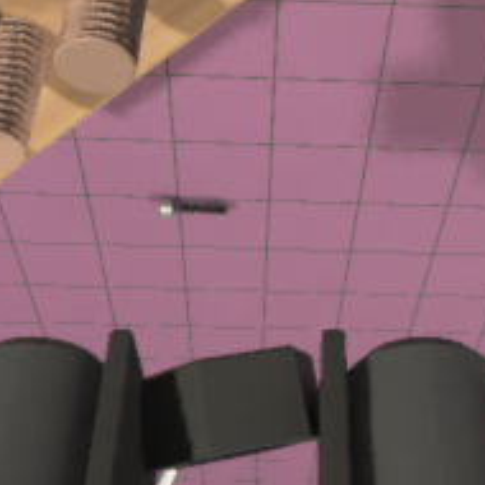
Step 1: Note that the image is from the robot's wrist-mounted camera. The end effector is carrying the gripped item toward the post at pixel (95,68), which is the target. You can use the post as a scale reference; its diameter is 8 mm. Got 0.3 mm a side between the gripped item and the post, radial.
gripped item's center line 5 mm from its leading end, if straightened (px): [222, 426]
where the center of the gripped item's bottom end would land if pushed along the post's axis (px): [239, 102]

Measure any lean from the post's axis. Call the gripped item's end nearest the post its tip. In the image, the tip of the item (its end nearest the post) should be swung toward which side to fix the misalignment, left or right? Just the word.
right
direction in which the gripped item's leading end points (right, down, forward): [-0.19, -0.92, 0.34]

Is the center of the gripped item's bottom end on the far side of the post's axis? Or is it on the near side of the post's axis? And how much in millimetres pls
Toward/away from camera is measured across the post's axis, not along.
2.3 mm to the far side
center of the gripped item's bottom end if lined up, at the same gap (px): [44, 337]
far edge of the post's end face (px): [94, 94]
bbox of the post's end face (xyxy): [53, 39, 135, 94]
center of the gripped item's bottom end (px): [225, 365]

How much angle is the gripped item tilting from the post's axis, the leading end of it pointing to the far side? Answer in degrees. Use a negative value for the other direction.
-16.5

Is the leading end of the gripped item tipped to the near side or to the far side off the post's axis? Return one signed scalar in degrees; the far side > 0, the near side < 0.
-16.5

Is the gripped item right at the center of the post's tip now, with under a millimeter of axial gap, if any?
no
